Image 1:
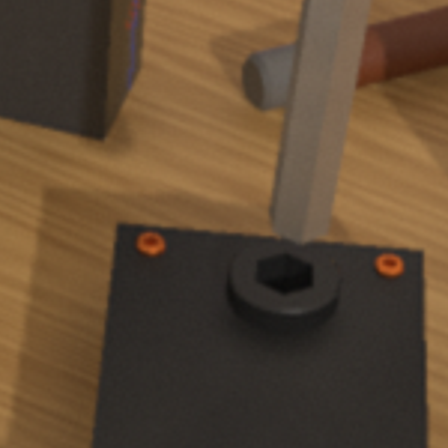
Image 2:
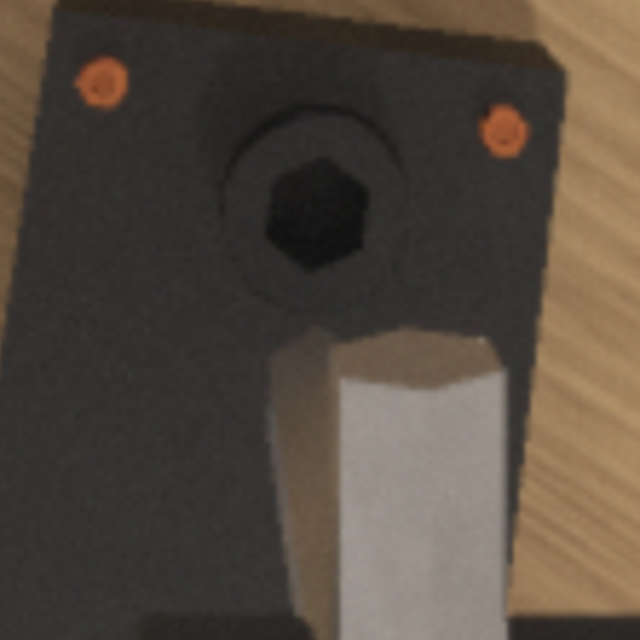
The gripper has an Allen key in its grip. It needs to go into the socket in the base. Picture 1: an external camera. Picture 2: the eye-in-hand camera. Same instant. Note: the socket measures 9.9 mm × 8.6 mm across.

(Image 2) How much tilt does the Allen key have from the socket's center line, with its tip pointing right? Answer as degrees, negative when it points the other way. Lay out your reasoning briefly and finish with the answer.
Tip at (316, 383)
30 mm back along its center line: (351, 547)
If it were straight, that would be at (338, 545)
The difference has a component of 12.6 px right
At about 15.67 px/mm, that's 12.6 / 15.67 = 0.8 mm
Its back end leans asin(0.8 / 30) = 2° that way, so its tip points left
Answer: -2
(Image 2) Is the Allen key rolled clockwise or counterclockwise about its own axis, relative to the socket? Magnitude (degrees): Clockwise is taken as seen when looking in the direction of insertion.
counterclockwise, 8°
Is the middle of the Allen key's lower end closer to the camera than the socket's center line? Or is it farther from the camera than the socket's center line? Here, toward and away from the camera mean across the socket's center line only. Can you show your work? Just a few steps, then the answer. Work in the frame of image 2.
Image 2: tip at (316, 383), socket at (317, 214)
Image 1: tip at (297, 226), socket at (285, 273)
Let g be the gap along the axis, d the offset away from image 2's camera, and s the offset to the right in image 2
s ≈ -2.3 mm
In image 2 it looks 12.1 mm out along the axis: 0.25 g + 0.97 d + 0.02 s = 12.1
In image 1 it looks 6.8 mm out along the axis: 0.77 g - 0.59 d + 0.23 s = 6.8
Solving: g = 16.0 mm, d = 8.4 mm
Answer: farther
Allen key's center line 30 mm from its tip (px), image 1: (328, 44)
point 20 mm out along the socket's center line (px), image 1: (299, 163)
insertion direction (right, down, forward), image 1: [-0.07, 0.65, 0.75]
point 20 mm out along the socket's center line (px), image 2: (330, 282)
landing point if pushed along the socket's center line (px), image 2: (307, 320)
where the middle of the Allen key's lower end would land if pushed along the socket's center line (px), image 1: (285, 312)
